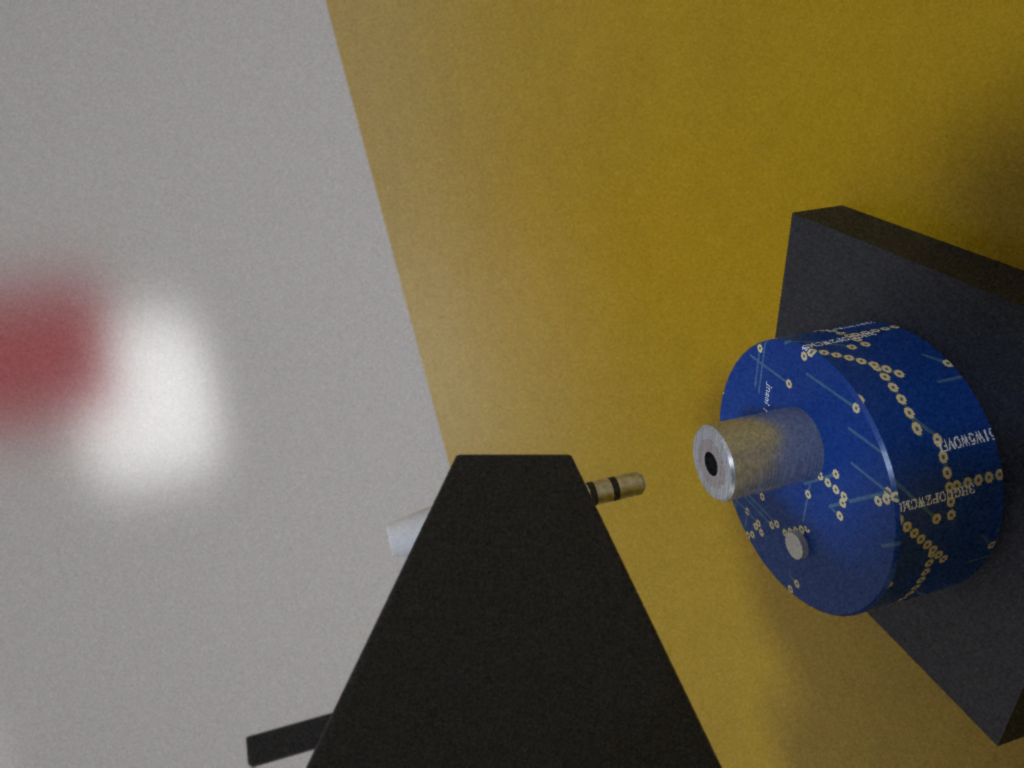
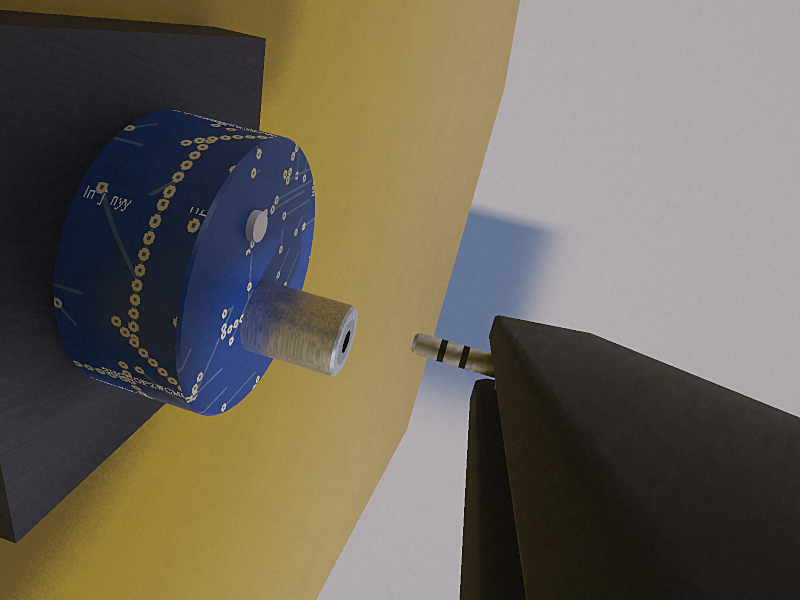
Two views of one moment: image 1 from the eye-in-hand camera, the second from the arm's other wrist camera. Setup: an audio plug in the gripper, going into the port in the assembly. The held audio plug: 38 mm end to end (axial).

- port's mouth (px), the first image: [711, 463]
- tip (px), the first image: [641, 482]
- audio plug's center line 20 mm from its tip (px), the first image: [513, 511]
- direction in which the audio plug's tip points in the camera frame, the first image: [0.96, -0.18, 0.23]
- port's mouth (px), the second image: [345, 341]
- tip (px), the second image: [413, 342]
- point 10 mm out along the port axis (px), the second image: [406, 360]
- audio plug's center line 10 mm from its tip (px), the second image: [475, 360]
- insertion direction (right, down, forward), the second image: [-0.95, -0.27, 0.12]
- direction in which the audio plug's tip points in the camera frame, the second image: [-0.95, -0.27, 0.12]
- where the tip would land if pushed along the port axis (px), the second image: [352, 324]
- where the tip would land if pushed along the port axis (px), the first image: [703, 467]
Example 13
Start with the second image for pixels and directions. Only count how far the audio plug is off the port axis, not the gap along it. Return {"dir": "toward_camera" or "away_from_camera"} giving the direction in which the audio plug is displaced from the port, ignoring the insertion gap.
{"dir": "away_from_camera"}
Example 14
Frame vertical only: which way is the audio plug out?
Toward the top
